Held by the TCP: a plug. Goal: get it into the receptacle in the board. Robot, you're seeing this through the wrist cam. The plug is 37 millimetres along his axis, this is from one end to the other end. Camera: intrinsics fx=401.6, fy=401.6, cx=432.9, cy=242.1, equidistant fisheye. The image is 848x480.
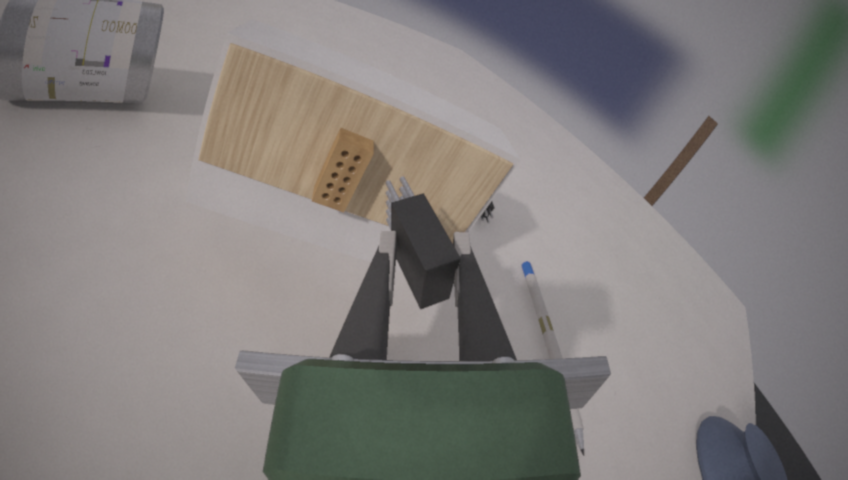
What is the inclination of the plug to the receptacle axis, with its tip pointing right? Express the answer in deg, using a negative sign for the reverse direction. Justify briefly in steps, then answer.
Tip at (394, 199)
30 mm back along its center line: (429, 267)
If it were straight, that would be at (401, 255)
The difference has a component of 30.8 px right
At about 3.22 px/mm, that's 30.8 / 3.22 = 9.6 mm
Its back end leans asin(9.6 / 30) = 19° that way, so its tip points left
Answer: -19

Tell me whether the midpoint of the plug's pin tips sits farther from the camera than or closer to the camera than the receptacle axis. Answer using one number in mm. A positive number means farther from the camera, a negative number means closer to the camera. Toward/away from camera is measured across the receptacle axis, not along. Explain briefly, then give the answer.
Tip at (394, 199), receptacle at (341, 178)
Gap along the axis ≈ 15.4 mm
Pushed straight in, it lands at (392, 177)
Its miss has a component of 0.0 px farther from the camera
Scale that way ≈ 2.22 px/mm
Offset = 0.0 / 2.22 = 0.0 mm
Answer: 0.0

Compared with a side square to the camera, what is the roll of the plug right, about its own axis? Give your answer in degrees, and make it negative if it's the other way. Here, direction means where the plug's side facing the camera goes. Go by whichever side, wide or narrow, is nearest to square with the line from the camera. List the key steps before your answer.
Across its tip, its midline runs from (385, 202) to (403, 197)
Square to the camera, that would run from (386, 204) to (403, 195)
So it's rolled about 17° right
Answer: 17

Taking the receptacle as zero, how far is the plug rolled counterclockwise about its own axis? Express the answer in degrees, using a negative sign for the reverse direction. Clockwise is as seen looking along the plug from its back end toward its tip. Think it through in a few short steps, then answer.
Across its tip, its midline runs from (385, 202) to (403, 197)
Matched to the receptacle, that would run from (386, 199) to (402, 200)
So it's rolled about 29° counterclockwise
Answer: 29

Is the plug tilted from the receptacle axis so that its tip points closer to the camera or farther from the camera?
Closer

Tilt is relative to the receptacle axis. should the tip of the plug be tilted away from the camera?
yes

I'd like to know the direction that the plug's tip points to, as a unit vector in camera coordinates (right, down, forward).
[-0.42, -0.77, 0.48]
